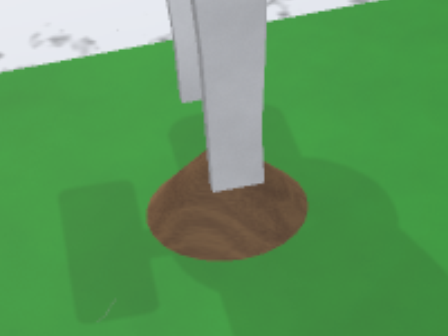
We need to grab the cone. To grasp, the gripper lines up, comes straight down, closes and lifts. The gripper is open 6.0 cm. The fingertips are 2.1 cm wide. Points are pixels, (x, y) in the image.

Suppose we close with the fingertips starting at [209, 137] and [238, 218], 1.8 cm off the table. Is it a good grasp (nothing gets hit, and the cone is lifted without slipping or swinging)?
No.
